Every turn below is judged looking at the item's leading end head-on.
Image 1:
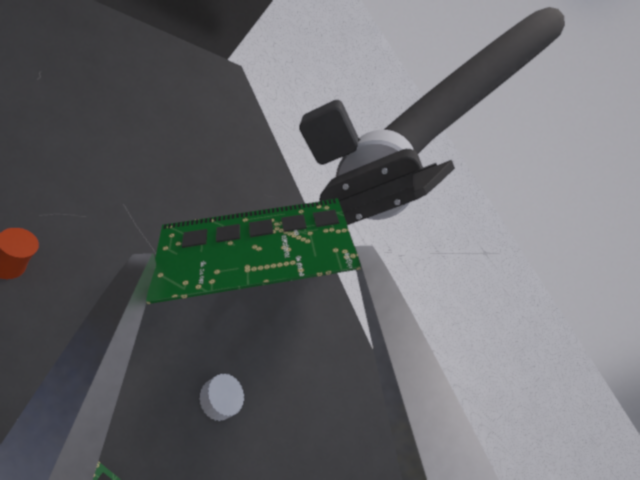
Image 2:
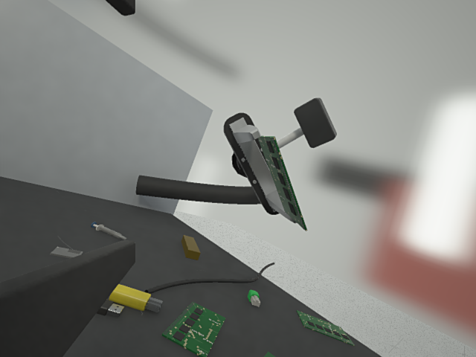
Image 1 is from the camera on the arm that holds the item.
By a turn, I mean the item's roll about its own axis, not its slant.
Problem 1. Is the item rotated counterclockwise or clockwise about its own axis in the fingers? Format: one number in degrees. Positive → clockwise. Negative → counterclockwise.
5.4
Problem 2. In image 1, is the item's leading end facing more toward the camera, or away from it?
away
